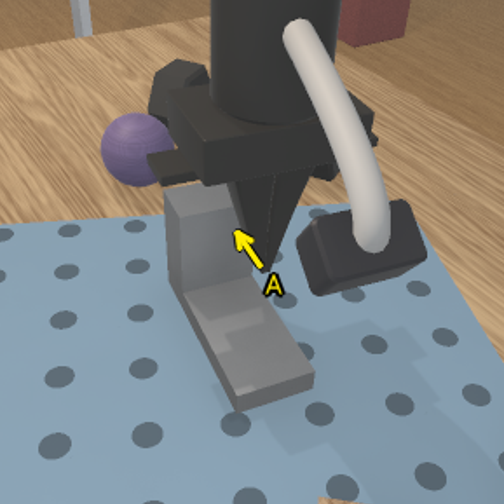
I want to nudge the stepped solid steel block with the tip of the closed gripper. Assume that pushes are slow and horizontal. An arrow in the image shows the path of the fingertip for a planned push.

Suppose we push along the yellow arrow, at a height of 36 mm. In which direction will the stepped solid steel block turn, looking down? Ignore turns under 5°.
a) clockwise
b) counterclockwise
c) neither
b
